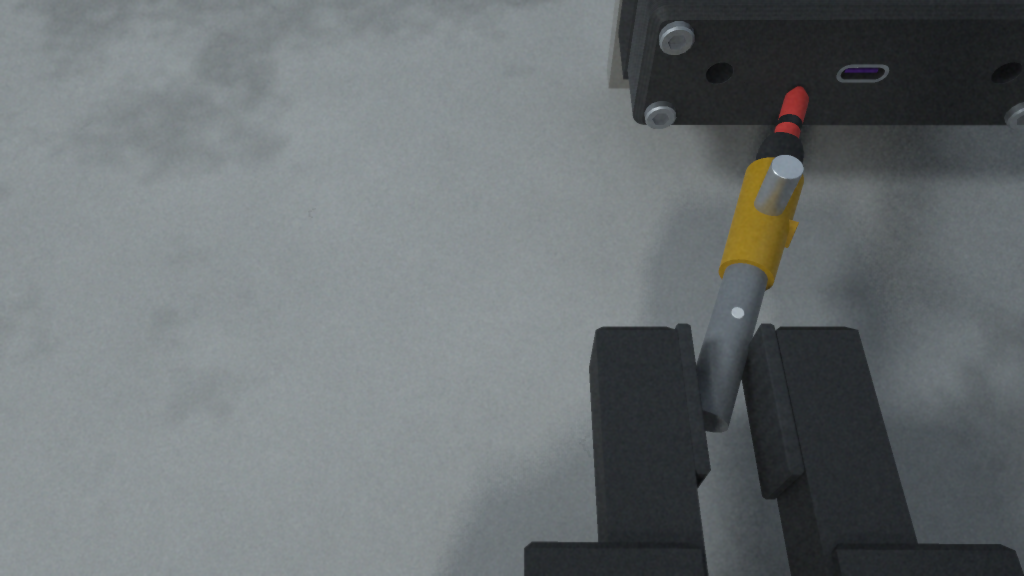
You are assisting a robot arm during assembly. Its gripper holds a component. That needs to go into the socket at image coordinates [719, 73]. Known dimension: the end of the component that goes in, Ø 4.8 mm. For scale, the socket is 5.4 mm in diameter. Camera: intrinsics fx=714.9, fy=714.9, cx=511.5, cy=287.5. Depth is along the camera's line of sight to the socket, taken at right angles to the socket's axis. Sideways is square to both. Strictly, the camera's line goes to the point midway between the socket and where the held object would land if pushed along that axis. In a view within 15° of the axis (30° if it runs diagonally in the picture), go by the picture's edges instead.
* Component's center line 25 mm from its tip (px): (774, 177)
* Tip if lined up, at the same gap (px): (721, 81)
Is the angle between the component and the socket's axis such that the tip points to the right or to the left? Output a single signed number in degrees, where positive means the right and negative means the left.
20.5
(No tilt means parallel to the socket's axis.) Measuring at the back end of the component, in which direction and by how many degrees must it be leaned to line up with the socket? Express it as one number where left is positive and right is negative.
-20.5°
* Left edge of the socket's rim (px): (706, 78)
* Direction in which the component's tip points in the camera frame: [0.38, -0.80, 0.47]
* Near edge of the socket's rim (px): (716, 63)
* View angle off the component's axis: 40.6°
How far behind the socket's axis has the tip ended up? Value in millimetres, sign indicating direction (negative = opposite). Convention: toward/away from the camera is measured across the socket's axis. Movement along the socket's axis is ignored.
9.3
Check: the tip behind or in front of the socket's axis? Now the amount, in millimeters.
9.3 mm behind
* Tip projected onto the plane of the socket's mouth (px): (796, 82)
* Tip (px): (799, 90)
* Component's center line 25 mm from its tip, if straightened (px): (827, 181)
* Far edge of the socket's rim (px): (722, 82)
